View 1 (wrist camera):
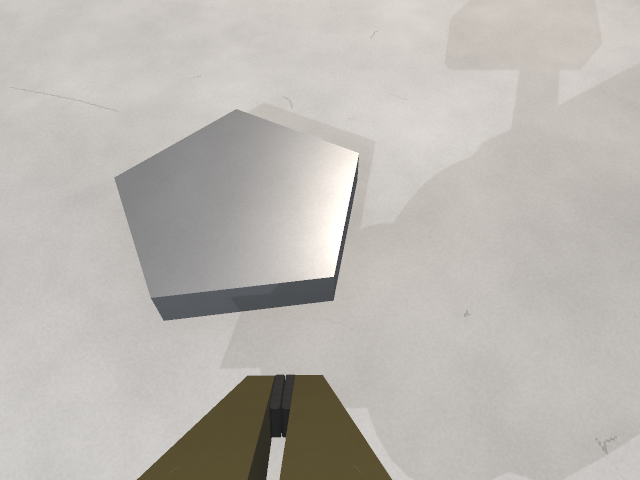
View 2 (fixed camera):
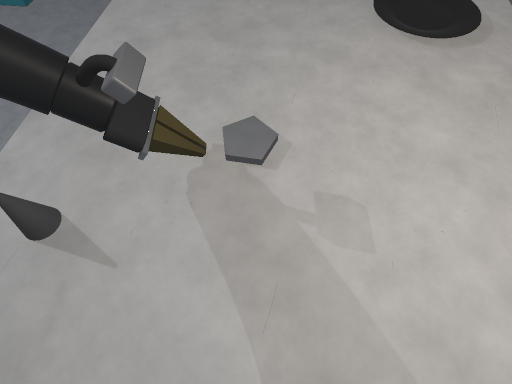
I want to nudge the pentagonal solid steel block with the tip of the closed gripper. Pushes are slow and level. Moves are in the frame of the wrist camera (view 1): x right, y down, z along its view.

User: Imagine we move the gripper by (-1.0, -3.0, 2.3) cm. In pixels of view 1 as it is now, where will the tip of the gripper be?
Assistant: (258, 262)

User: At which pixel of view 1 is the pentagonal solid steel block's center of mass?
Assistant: (242, 208)

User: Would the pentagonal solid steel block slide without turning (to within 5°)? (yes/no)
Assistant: yes

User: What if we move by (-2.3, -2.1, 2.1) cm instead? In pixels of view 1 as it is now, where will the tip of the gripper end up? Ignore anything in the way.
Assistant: (211, 294)

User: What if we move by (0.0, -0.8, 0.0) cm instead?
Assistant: (285, 355)

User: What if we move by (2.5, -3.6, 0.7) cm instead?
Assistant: (384, 243)

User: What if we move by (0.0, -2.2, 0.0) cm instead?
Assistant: (286, 298)
